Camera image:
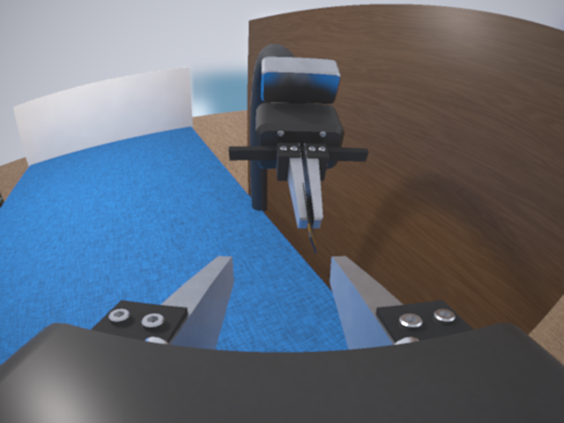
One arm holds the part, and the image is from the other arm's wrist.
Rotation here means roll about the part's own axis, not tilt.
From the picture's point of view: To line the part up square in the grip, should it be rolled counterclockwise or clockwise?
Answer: Clockwise
